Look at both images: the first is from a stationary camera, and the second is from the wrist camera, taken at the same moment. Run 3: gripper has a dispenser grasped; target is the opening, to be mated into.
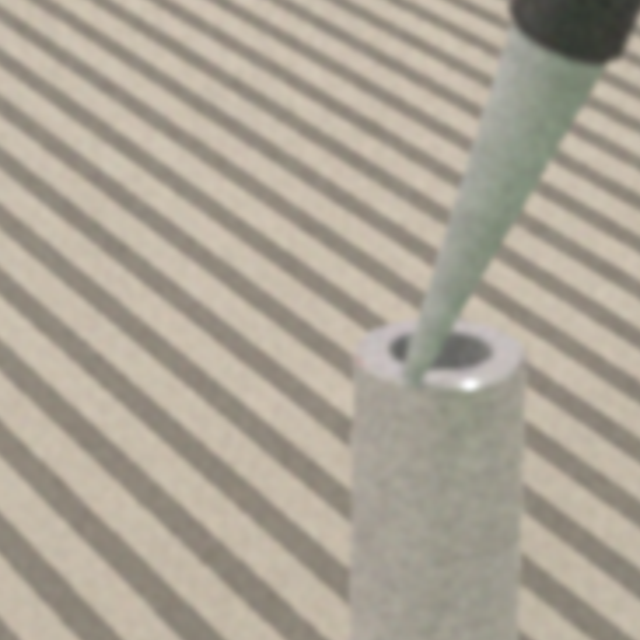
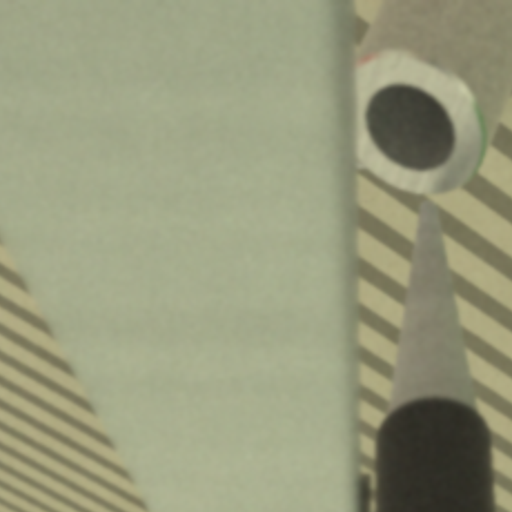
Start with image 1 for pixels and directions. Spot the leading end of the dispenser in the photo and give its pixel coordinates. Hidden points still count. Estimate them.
(409, 381)

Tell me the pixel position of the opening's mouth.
(440, 350)

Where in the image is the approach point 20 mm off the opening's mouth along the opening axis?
(445, 162)

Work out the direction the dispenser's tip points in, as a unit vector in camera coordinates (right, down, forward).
[-0.37, 0.89, 0.28]

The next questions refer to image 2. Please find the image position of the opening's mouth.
(410, 128)

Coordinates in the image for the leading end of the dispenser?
(428, 208)

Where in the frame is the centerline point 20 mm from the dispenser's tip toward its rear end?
(430, 318)

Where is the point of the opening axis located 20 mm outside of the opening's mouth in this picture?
(350, 259)

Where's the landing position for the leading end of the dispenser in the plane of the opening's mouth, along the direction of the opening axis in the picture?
(429, 205)

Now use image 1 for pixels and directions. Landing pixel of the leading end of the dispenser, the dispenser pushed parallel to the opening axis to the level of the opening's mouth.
(409, 386)

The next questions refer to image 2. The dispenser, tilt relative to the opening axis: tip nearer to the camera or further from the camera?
Further

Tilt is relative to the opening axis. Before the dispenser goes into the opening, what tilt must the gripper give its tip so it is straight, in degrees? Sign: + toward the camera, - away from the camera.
+15.4°

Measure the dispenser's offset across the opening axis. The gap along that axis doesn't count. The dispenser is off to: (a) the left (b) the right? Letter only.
b

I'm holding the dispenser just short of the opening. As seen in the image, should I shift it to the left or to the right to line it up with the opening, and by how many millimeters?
To the left, 6 mm

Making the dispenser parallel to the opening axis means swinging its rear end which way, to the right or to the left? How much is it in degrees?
14.3° left

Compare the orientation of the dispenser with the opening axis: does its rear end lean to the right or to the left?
Right

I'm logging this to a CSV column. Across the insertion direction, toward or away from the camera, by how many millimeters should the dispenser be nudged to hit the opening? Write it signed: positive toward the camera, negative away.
8

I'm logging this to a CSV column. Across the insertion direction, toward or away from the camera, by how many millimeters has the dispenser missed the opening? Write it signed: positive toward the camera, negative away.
-8

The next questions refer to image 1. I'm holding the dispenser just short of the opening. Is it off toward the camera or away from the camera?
It's off toward the camera.

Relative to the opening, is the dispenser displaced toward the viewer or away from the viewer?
Toward the viewer
